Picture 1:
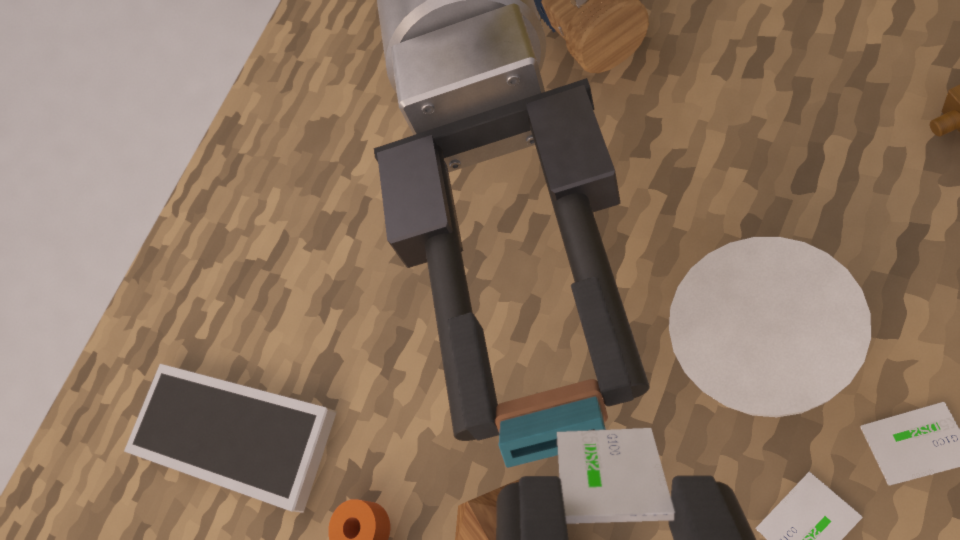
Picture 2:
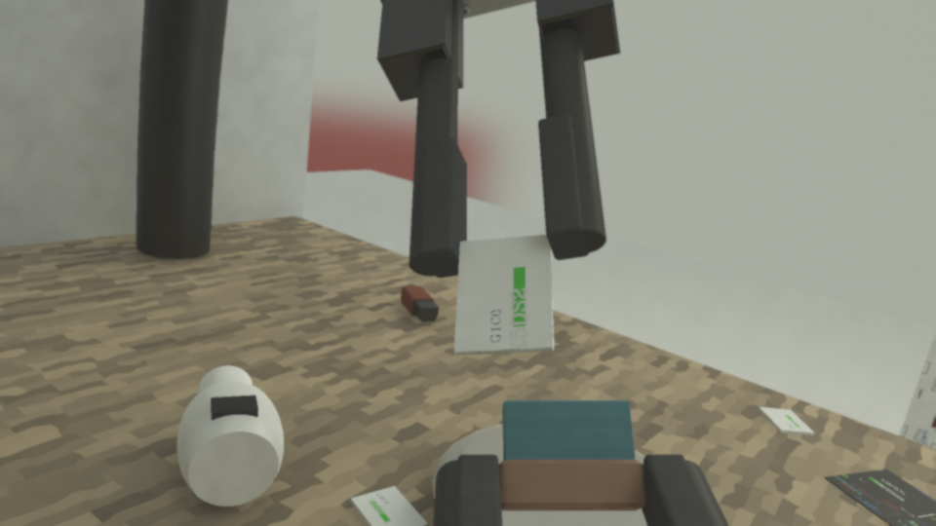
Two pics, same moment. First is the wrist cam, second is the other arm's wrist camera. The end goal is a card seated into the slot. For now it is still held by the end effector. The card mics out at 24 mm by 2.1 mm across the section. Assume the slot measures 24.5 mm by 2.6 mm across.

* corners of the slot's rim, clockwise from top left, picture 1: [509, 450], [594, 428], [597, 436], [512, 458]
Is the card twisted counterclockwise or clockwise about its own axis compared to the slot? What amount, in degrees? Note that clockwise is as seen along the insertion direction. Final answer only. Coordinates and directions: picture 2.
clockwise, 12 degrees
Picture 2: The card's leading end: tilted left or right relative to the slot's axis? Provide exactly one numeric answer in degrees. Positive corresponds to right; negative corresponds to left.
-2
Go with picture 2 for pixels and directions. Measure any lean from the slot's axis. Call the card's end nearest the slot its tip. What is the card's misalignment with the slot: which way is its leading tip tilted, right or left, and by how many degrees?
Left, 2 degrees
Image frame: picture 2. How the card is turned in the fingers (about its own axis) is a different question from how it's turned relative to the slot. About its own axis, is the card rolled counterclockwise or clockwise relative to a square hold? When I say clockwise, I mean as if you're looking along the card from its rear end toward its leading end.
counterclockwise
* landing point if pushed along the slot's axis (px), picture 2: [504, 398]
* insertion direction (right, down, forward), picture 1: [0.06, -0.26, 0.96]
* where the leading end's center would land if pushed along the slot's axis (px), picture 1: [599, 412]
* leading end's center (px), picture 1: [603, 433]
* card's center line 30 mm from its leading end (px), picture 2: [505, 246]
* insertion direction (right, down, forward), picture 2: [0.00, 0.91, -0.42]
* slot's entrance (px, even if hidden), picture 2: [564, 403]
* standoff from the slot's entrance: 11.4 mm
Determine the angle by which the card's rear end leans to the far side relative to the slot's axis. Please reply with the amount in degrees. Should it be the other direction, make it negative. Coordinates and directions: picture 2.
6
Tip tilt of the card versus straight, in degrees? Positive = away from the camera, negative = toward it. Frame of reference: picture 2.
-6°
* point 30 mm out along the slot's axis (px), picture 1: [558, 507]
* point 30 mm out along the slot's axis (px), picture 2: [557, 289]
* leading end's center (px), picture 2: [503, 351]
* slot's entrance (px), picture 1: [553, 443]
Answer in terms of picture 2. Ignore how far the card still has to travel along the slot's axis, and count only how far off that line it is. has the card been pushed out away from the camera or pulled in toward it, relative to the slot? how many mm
pulled in toward the camera, 7.0 mm
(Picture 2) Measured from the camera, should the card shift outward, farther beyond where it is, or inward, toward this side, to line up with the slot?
Outward
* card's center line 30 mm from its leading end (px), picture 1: [616, 512]
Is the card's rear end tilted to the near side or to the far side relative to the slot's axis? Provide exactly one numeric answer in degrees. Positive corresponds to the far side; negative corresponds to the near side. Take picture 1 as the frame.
6
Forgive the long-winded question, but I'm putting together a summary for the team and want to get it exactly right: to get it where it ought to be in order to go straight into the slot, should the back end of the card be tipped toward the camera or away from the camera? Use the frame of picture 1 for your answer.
Toward
